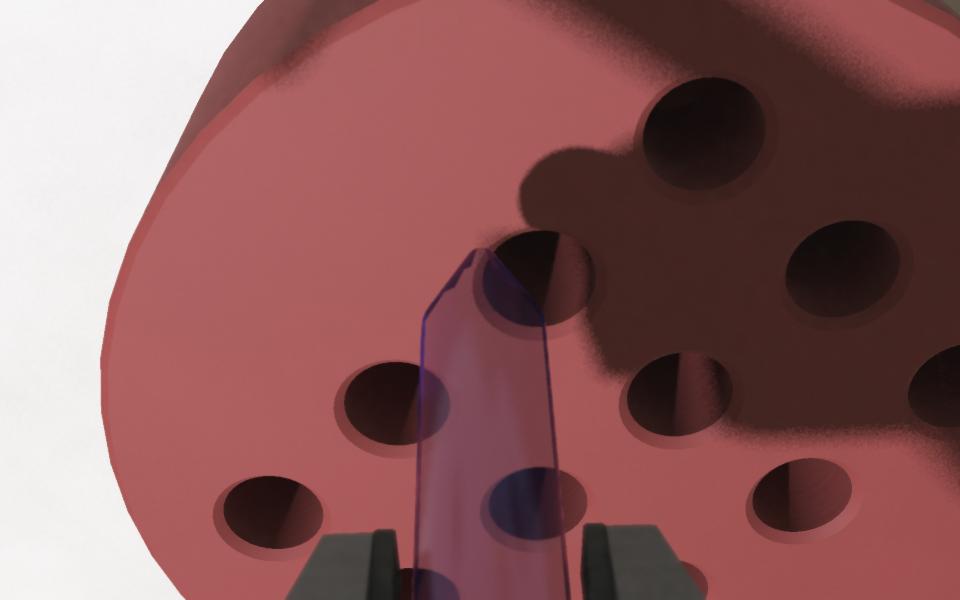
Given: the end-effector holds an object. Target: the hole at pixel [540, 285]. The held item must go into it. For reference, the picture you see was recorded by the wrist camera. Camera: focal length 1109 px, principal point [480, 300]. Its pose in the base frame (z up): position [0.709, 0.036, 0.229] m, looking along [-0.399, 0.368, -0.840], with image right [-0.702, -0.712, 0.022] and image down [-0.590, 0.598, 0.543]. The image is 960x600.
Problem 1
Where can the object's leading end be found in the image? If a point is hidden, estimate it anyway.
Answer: [481, 258]
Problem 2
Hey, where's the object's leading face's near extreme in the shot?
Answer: [480, 247]
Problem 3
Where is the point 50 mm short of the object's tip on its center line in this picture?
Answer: [489, 530]
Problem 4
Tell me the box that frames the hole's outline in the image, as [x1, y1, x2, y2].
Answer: [483, 235, 597, 332]
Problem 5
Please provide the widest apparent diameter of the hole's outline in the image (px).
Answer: 115 px
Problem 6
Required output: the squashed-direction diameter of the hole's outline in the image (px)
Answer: 97 px
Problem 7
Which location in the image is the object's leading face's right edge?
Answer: [495, 257]
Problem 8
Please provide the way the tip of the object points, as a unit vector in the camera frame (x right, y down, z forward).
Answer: [-0.02, -0.66, 0.75]
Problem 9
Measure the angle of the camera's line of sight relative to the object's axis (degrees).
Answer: 39°
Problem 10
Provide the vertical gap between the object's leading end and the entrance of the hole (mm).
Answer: 21.4 mm
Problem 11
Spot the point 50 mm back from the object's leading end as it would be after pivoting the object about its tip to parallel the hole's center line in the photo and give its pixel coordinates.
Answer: [491, 488]
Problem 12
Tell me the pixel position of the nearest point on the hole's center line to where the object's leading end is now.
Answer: [549, 357]
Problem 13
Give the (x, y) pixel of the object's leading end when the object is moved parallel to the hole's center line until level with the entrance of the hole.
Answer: [478, 192]
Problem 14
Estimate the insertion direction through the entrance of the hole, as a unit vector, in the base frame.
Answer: [0.00, 0.00, -1.00]
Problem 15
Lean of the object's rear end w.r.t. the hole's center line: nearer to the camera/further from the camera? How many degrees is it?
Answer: further, 8°
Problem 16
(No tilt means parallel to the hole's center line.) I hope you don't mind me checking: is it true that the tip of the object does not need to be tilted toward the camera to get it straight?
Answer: Yes
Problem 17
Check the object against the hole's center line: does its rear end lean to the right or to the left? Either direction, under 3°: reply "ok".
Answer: ok
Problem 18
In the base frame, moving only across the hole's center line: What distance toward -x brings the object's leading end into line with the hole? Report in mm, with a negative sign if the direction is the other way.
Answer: 20.5
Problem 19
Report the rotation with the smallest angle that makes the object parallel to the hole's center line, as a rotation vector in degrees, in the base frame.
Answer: [6, 6, 0]
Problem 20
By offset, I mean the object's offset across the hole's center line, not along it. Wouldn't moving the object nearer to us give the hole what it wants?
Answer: No
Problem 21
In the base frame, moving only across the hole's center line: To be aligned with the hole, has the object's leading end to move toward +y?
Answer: yes
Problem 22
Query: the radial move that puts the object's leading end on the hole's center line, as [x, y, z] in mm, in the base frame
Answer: [-20.5, 5.2, 0.0]
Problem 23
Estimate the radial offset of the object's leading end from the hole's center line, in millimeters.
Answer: 21.2 mm
